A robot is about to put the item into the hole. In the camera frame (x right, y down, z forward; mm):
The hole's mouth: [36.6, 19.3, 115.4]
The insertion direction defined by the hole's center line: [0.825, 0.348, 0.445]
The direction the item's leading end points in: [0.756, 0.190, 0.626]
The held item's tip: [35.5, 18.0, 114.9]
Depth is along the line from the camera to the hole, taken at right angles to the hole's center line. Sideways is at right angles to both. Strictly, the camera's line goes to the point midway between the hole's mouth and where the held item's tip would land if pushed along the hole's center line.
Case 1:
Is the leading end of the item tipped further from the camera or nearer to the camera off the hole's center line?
Further
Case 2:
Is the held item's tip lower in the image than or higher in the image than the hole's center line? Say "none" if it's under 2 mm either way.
none
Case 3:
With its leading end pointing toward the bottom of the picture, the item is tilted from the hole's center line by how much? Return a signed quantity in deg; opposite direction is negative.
-7
